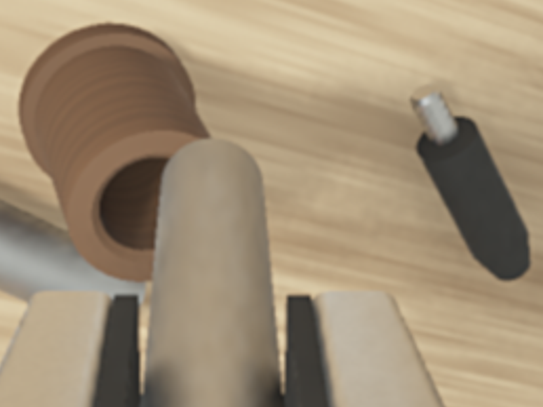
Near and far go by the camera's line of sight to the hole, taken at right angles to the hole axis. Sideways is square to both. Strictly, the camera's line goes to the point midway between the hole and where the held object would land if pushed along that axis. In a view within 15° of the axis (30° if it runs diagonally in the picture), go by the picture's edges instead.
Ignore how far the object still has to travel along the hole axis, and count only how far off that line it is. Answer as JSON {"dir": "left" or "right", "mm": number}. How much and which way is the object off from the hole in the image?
{"dir": "right", "mm": 9}
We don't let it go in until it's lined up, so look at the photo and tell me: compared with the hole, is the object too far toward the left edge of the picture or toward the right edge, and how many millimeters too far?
Toward the right edge, 9 mm
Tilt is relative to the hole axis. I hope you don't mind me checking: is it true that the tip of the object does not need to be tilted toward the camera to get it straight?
No
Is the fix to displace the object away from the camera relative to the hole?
Yes
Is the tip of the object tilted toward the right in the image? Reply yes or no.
yes
